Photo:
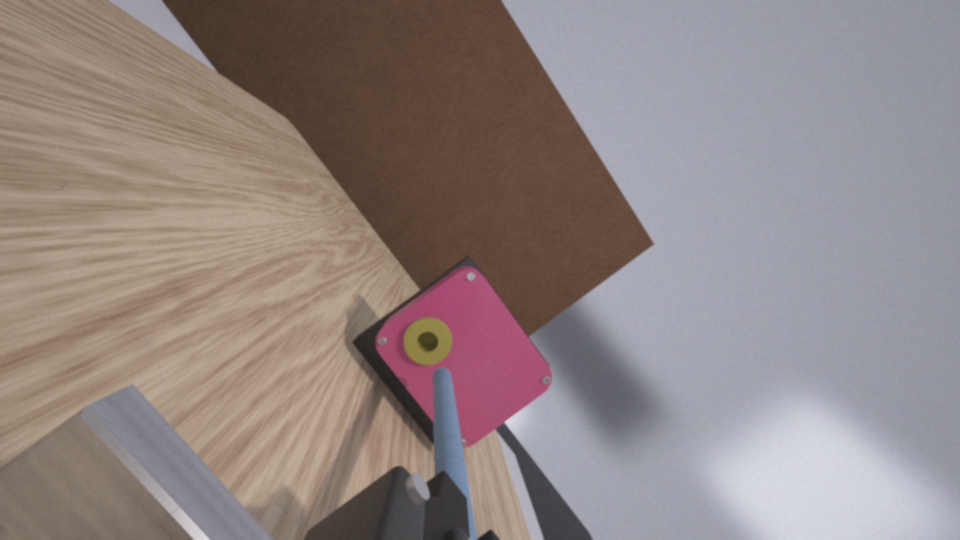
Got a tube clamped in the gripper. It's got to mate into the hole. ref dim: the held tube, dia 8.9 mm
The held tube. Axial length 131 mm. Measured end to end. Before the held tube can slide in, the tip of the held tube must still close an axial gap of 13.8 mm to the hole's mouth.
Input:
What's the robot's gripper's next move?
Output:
Shift the tube 8 mm left and 13 mm towards the camera. Then slide it straight in.
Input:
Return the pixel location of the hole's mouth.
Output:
(427, 342)
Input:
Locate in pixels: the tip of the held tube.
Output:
(441, 376)
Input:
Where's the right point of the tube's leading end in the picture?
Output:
(450, 376)
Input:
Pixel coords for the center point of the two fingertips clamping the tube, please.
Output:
(450, 535)
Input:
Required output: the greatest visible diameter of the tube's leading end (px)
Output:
18 px
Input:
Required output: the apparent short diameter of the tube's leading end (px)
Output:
18 px
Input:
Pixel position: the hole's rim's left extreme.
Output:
(416, 341)
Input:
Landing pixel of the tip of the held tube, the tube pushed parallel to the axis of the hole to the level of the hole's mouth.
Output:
(441, 367)
